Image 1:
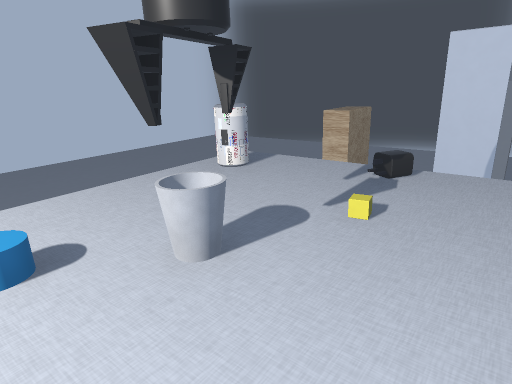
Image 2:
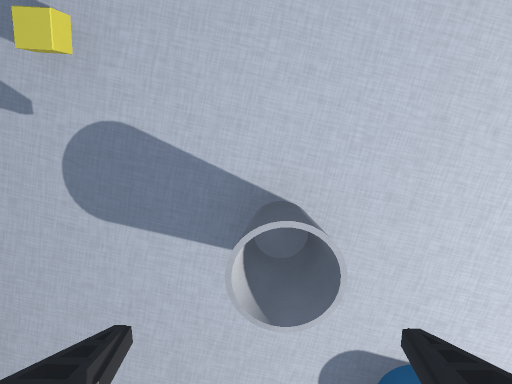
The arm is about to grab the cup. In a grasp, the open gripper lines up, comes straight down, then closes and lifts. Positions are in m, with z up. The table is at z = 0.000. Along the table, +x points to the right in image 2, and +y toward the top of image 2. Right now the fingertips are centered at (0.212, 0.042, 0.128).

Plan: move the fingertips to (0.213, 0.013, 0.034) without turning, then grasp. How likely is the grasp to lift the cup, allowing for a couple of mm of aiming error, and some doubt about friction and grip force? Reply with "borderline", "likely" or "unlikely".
borderline

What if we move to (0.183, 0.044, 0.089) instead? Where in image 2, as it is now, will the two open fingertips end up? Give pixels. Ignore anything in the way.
(102, 280) and (313, 282)

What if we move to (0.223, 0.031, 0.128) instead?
(163, 358) and (427, 361)
